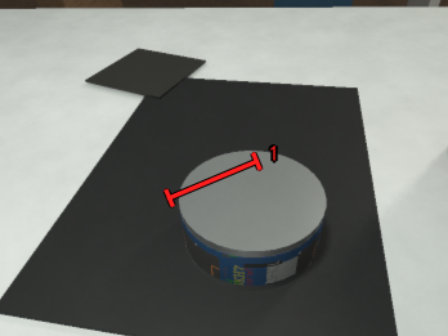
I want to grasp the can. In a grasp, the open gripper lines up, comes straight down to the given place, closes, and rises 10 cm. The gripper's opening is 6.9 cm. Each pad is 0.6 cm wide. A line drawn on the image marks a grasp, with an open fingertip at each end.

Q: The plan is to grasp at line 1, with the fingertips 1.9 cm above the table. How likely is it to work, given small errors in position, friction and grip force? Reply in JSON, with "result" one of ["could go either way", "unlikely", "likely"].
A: {"result": "unlikely"}
